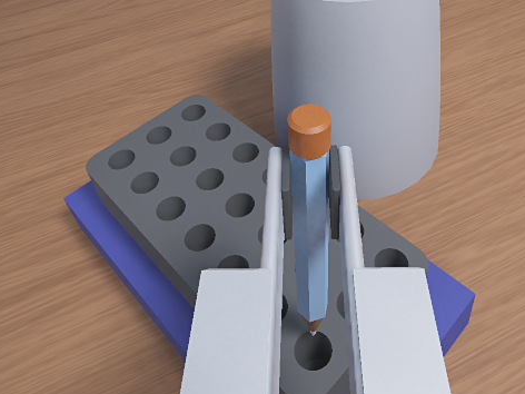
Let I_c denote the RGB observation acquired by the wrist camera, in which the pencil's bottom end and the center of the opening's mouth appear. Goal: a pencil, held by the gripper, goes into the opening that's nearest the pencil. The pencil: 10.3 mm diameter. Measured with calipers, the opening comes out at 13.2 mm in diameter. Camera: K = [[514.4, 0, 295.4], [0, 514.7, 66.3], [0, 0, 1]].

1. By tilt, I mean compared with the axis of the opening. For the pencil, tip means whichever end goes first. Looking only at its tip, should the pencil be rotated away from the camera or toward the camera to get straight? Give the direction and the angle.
Away from the camera, 2°
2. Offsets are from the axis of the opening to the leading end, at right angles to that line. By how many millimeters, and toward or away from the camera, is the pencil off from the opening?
4.4 mm away from the camera.
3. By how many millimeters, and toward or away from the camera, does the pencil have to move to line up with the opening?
4.4 mm toward the camera.
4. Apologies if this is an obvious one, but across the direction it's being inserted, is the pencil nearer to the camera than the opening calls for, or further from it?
further
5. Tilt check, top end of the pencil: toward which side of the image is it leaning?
Right
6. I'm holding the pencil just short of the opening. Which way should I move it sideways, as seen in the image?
Left.
